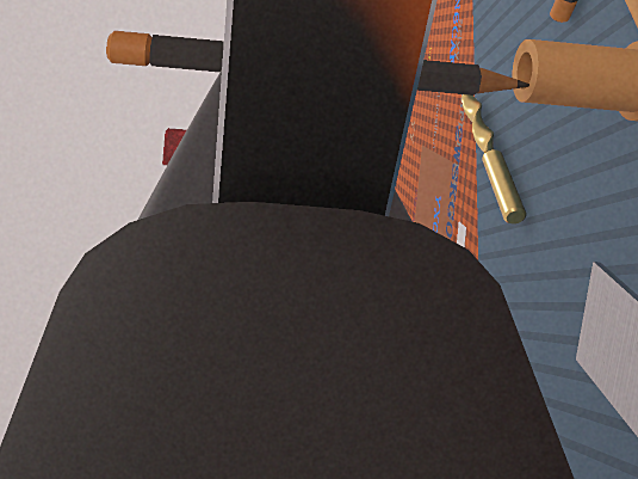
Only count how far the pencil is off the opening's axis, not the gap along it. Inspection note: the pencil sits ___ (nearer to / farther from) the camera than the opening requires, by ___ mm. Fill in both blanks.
Nearer to, 3.7 mm

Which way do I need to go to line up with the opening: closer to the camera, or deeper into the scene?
Deeper into the scene.

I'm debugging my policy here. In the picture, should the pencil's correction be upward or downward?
Upward

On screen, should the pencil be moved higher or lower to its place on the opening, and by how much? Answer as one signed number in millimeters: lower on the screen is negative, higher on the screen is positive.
+3.3 mm

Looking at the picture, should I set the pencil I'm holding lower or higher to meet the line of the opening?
higher
